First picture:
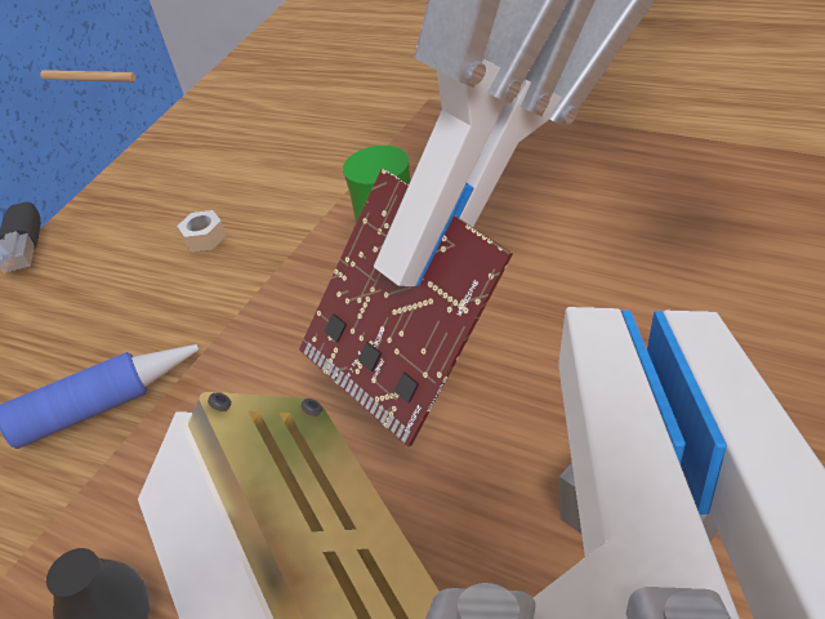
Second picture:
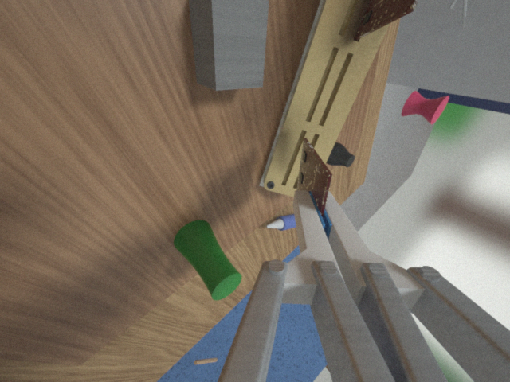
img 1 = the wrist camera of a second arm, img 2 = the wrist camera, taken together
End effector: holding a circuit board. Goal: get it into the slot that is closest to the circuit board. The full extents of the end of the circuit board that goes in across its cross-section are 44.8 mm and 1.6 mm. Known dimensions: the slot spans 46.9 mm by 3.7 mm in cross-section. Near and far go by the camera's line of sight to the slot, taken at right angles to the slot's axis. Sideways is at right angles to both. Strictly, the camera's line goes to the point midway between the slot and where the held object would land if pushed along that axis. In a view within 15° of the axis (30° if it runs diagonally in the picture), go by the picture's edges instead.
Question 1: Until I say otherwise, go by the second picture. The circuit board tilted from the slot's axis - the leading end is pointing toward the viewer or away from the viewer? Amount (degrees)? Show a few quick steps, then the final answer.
If it were straight, the circuit board would be seen about 23° from end-on
It's seen about 25° from end-on
Its rear end leans 25 - 23 = 2° away from the viewer, so its leading end points toward the viewer
Final answer: Toward, 2°
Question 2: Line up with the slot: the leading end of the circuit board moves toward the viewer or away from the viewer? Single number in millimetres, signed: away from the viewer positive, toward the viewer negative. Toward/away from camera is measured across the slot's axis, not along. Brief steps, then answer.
The second picture: leading end at (300, 170), slot at (293, 159)
The first picture: leading end at (352, 395), slot at (315, 467)
Let g be the gap along the axis, d the offset away from the second picture's camera, and s the offset to the right in the second picture
s ≈ 0.4 mm
In the second picture it looks 8.9 mm out along the axis: 0.34 g + 0.94 d = 8.9
In the first picture it looks 20.8 mm out along the axis: 0.83 g - 0.02 d - 0.56 s = 20.8
Solving: g = 25.3 mm, d = 0.3 mm
Final answer: -0.3
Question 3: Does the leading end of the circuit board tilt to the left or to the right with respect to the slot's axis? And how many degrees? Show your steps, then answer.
Leading end at (300, 170)
20 mm back along its center line: (305, 183)
If it were straight, that would be at (307, 182)
The difference has a component of 2.2 px to the left
At about 1.73 px/mm, that's 2.2 / 1.73 = 1.3 mm
Its rear end leans asin(1.3 / 20) = 4° that way, so its leading end points to the right
Final answer: Right, 4°
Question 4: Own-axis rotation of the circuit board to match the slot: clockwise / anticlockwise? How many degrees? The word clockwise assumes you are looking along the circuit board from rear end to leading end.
Clockwise, 15°
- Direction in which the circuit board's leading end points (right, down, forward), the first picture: [-0.42, 0.85, 0.31]
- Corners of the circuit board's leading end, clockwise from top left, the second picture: (303, 138), (306, 138), (297, 198), (295, 198)
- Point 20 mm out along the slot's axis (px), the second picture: (298, 167)
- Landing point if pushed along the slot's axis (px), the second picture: (293, 159)
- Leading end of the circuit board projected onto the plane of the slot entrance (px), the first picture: (314, 467)
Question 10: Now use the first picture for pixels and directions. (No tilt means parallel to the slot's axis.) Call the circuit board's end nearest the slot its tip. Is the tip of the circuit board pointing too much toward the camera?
Yes
